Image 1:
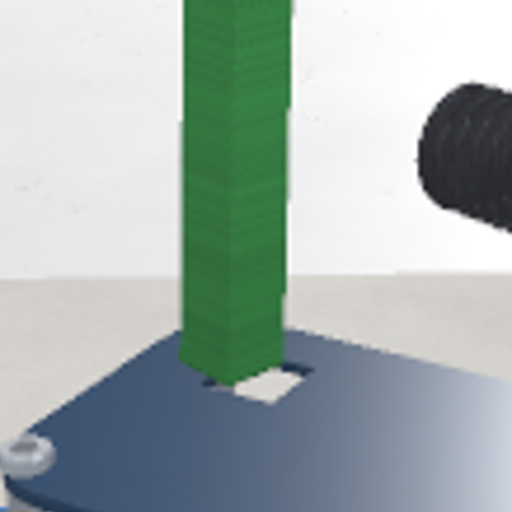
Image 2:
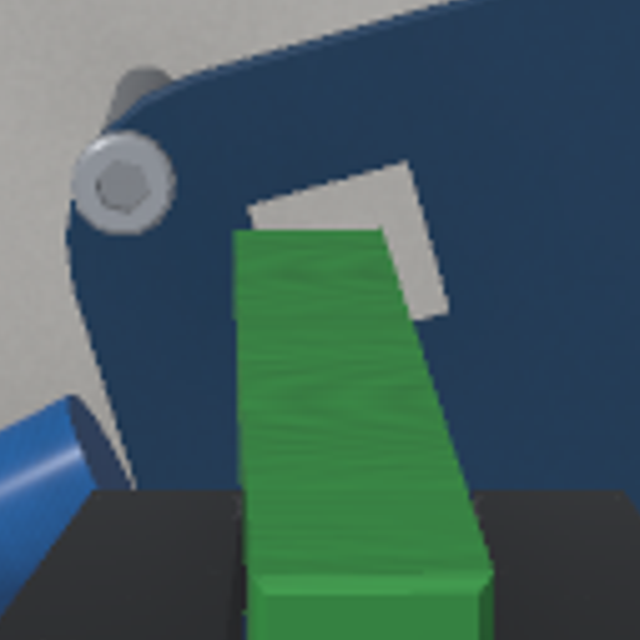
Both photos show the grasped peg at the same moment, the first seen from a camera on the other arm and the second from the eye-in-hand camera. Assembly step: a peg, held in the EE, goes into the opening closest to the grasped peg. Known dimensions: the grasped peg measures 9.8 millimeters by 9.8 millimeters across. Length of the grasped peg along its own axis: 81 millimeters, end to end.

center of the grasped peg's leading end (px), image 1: (231, 366)
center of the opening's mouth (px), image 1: (258, 376)
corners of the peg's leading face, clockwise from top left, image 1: (186, 365), (234, 346), (276, 367), (228, 387)
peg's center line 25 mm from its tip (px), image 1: (234, 192)
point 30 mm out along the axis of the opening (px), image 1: (253, 166)
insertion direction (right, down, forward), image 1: [0.00, 0.97, 0.25]
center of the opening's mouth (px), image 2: (349, 262)
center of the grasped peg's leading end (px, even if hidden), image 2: (308, 299)
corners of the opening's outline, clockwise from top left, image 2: (246, 206), (407, 161), (451, 317), (292, 360)
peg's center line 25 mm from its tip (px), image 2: (322, 383)
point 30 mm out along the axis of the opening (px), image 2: (360, 375)
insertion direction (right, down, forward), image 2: [-0.02, -0.26, 0.97]
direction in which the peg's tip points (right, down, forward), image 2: [-0.05, -0.23, 0.97]
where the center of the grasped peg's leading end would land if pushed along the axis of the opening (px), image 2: (308, 295)
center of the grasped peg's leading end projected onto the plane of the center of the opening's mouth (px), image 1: (231, 375)

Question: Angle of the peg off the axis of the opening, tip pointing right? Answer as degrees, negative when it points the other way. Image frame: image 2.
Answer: -1

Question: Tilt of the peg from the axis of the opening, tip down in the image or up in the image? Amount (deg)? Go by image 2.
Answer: 2 deg down

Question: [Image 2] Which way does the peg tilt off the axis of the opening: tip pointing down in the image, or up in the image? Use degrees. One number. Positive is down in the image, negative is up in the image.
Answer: 2

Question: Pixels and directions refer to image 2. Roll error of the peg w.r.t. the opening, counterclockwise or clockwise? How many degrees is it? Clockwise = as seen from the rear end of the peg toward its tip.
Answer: 16 deg clockwise

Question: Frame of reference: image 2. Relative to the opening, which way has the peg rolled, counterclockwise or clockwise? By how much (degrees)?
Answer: 16 deg clockwise

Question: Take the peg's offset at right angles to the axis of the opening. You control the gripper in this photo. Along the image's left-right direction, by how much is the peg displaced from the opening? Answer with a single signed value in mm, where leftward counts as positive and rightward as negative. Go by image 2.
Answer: +3 mm

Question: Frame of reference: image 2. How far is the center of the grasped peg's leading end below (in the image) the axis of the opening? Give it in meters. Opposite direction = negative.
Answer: 0.002

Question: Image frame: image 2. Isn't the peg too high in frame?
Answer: No
